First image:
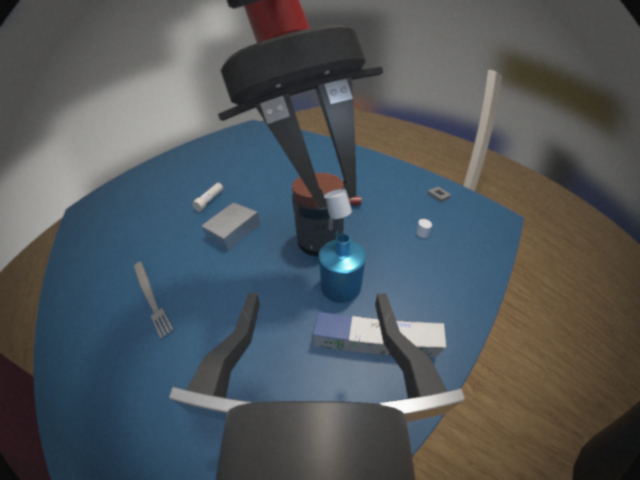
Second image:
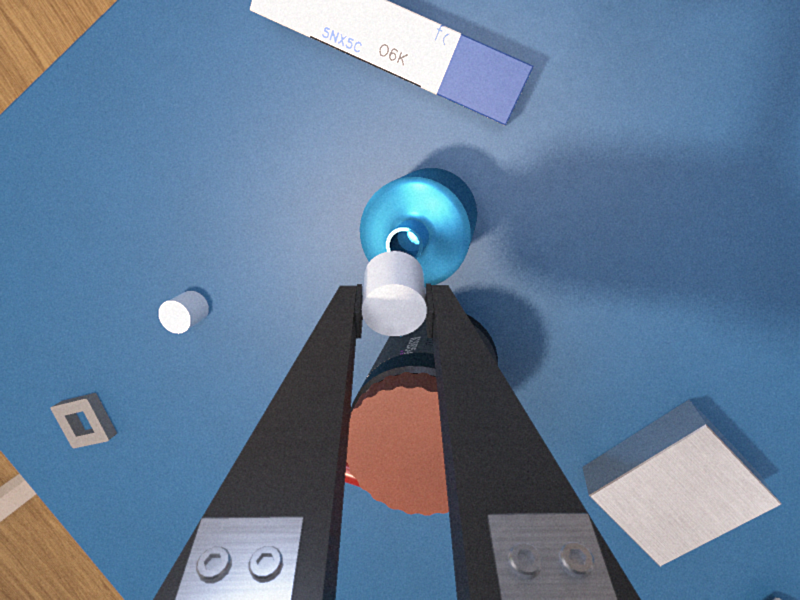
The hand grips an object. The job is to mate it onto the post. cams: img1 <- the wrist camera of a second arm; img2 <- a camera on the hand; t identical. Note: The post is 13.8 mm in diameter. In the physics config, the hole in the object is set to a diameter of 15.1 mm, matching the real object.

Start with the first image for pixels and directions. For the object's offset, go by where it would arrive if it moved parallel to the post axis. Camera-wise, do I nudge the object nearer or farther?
nearer
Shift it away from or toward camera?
Toward
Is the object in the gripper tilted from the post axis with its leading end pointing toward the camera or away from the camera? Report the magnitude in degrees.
Toward, 14°
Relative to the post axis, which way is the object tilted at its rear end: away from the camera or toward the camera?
Away
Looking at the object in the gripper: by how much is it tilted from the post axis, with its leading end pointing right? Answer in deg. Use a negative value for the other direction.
16
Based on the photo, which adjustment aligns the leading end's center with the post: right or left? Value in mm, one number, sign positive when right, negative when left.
3
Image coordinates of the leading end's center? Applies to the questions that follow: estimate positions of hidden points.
(340, 213)
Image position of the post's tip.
(343, 238)
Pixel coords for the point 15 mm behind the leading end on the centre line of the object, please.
(336, 197)
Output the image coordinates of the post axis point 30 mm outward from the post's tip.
(344, 211)
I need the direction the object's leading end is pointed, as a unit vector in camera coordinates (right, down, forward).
[0.29, 0.85, 0.44]
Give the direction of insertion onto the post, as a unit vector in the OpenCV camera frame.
[0.04, 0.74, 0.67]
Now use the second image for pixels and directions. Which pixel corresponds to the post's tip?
(404, 245)
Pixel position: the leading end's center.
(393, 276)
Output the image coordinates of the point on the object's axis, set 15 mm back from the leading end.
(394, 303)
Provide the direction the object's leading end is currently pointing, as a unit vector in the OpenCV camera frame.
[-0.01, -0.59, 0.81]
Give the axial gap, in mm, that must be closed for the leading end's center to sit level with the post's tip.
24 mm
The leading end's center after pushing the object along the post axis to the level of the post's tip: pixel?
(407, 258)
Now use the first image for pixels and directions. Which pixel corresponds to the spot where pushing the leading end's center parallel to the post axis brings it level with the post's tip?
(340, 235)
